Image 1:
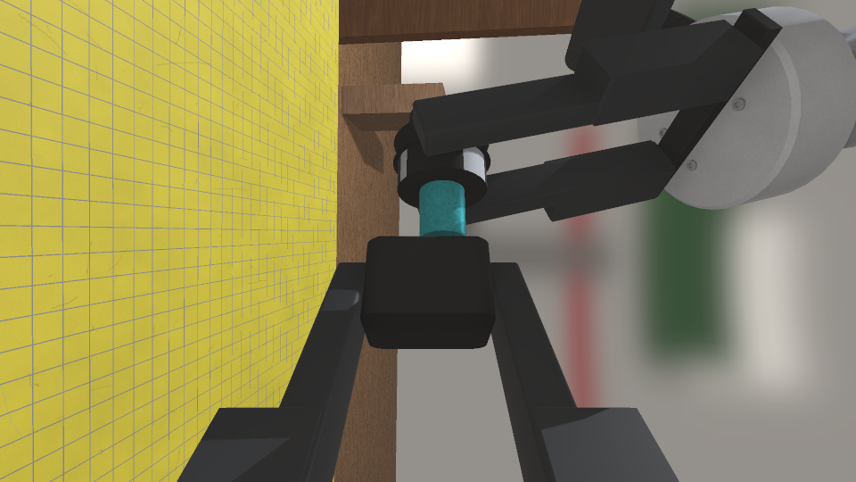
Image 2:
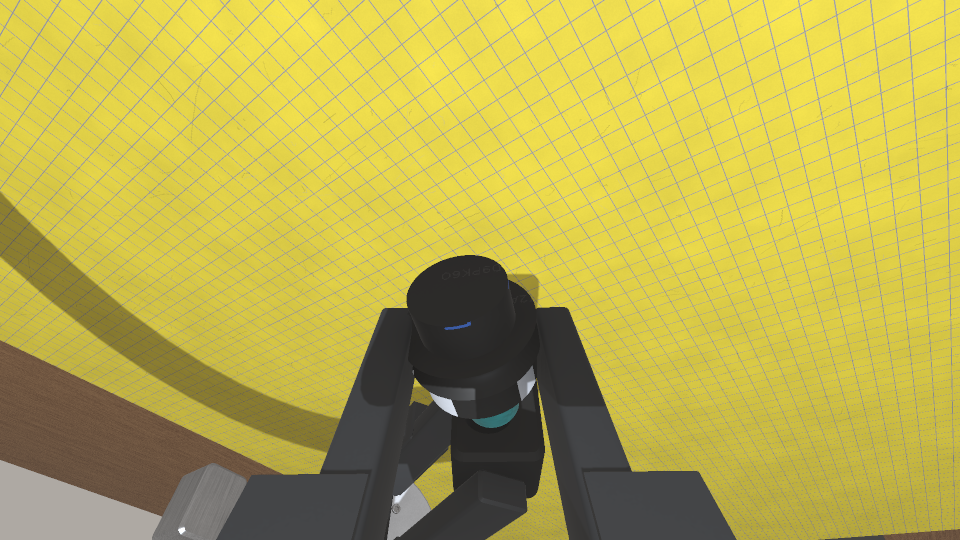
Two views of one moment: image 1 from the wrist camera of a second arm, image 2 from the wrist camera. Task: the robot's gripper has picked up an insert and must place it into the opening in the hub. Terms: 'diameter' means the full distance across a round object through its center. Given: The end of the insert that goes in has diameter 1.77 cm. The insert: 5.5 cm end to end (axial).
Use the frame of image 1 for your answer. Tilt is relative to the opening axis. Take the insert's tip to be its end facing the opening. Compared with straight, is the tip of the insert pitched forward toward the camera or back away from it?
The tip is pitched back away from the camera.
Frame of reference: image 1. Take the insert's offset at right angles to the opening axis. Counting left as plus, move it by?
2.6 mm
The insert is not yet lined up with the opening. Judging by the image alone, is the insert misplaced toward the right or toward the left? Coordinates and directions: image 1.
Toward the right
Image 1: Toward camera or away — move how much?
1.9 mm toward the camera.
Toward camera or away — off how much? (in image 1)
1.9 mm away from the camera.
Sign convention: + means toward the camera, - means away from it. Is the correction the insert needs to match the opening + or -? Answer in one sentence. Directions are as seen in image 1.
The correction is +.
